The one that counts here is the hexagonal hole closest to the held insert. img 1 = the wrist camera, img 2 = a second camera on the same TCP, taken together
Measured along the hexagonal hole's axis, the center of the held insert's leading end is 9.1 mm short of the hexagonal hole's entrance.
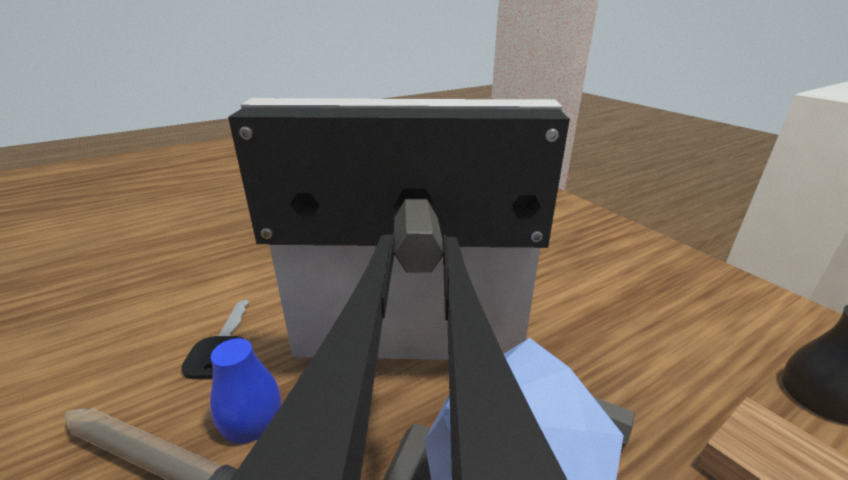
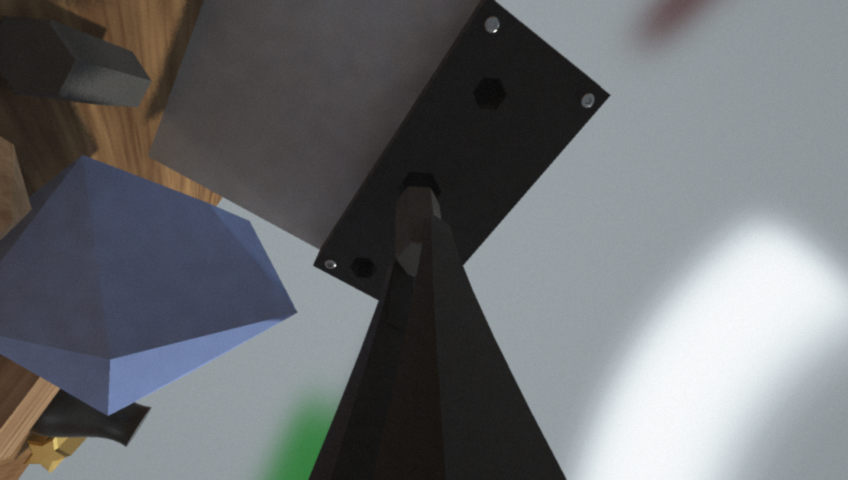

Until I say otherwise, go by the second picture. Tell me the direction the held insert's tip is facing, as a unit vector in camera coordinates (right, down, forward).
[-0.05, -0.61, 0.79]
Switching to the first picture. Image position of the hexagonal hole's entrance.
(414, 205)
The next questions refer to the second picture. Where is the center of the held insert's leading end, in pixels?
(417, 202)
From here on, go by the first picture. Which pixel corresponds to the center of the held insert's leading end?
(415, 216)
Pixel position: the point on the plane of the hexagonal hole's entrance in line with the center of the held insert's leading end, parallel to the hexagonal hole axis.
(416, 206)
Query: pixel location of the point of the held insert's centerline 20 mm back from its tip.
(417, 237)
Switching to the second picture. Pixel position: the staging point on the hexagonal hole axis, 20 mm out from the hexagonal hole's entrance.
(417, 214)
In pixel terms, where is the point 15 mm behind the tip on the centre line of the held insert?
(419, 227)
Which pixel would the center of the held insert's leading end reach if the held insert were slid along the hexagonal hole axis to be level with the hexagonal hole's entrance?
(418, 192)
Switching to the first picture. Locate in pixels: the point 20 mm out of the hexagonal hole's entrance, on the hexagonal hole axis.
(412, 231)
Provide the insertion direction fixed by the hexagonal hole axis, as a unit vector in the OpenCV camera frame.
[0.02, -0.50, 0.87]
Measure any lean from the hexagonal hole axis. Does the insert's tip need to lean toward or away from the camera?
It needs to lean toward the camera.
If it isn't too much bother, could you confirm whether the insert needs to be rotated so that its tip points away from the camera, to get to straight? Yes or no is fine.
No
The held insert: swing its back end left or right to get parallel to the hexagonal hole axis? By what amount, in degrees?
Left, 3.3°
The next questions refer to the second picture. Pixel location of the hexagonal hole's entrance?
(419, 190)
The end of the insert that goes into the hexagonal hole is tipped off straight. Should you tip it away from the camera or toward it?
away
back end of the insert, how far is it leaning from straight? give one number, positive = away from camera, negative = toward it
+7.1°
